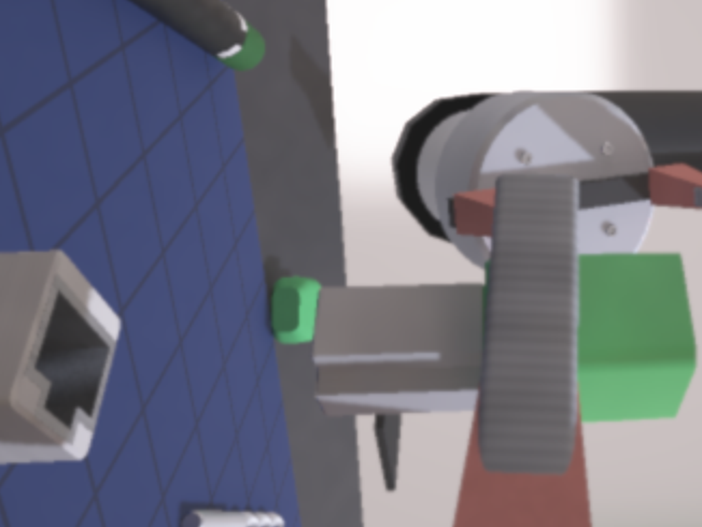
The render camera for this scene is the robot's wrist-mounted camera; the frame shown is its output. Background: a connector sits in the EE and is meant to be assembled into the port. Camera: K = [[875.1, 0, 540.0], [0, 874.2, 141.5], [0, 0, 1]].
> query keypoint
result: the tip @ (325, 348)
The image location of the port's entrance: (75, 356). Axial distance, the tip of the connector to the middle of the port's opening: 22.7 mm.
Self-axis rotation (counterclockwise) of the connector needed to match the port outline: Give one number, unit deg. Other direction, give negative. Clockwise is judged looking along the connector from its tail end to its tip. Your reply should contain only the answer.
0
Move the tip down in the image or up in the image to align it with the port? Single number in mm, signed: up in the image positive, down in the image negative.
+0.2
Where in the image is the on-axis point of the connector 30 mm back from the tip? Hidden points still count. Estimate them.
(645, 338)
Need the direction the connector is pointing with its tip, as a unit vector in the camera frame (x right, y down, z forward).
[-1.00, 0.02, -0.05]
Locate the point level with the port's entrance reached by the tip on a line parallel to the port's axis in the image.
(75, 358)
